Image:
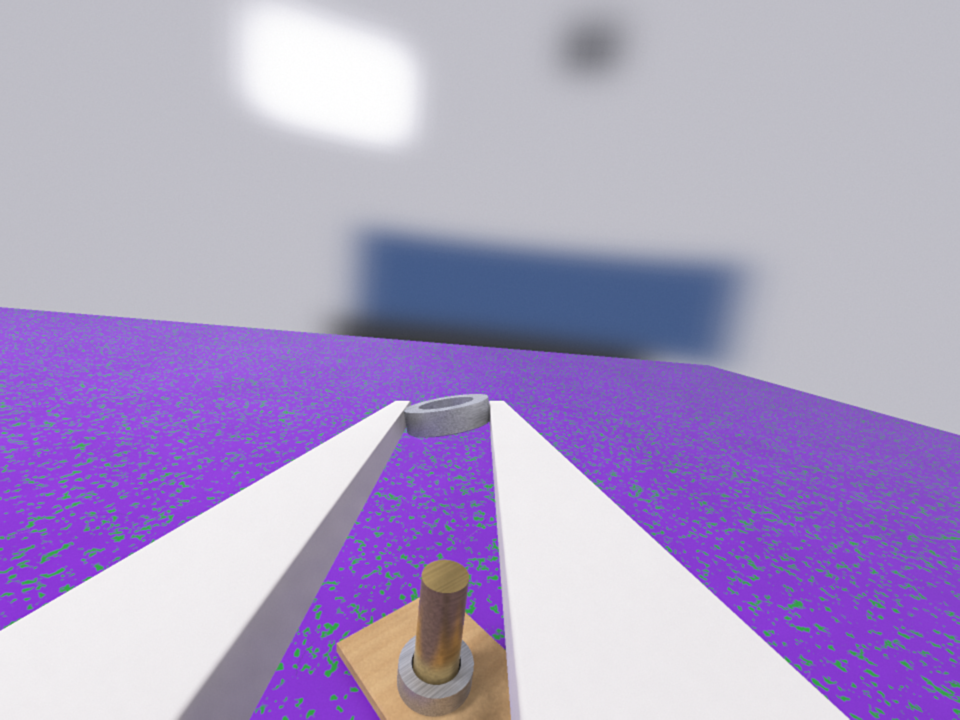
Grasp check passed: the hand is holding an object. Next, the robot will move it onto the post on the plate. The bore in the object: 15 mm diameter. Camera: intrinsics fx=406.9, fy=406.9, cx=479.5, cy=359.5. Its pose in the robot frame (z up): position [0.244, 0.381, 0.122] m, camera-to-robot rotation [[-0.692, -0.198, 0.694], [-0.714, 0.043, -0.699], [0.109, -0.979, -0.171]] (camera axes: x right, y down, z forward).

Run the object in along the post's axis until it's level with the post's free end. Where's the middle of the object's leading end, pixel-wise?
[434, 575]
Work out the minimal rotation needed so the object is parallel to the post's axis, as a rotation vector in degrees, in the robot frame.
[6, -15, 0]
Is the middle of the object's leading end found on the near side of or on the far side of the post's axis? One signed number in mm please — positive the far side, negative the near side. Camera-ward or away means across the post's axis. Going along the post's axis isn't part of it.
-1
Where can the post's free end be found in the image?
[445, 575]
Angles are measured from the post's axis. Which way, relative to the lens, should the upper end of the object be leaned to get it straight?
Toward the lens
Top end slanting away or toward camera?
away
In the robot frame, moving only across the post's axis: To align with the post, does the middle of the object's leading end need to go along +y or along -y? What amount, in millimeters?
-y, 3 mm
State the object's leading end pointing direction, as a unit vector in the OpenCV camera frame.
[0.15, 0.99, 0.06]
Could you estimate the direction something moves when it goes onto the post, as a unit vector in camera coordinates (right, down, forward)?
[-0.11, 0.98, 0.17]
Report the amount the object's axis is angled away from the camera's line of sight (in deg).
78 deg
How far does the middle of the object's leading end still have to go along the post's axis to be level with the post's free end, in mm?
46 mm
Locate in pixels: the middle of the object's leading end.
[449, 425]
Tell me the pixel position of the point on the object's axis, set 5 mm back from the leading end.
[446, 407]
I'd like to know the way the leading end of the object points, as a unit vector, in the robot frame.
[-0.26, -0.11, -0.96]
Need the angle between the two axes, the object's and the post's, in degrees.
16 deg
